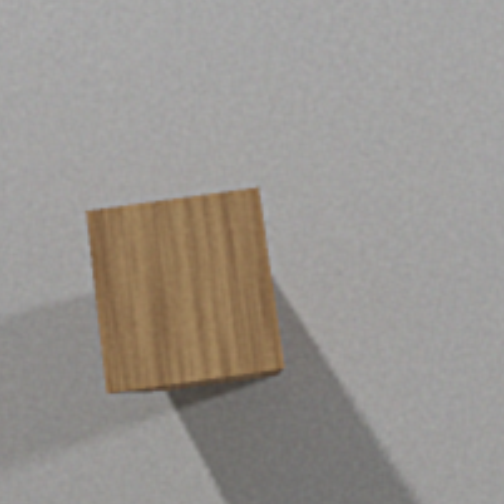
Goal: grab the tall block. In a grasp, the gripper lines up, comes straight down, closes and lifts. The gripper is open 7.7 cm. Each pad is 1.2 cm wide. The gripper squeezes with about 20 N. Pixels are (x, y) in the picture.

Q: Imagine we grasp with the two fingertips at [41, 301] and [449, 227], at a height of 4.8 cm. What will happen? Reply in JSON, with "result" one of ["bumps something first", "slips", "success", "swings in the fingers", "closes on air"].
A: {"result": "success"}
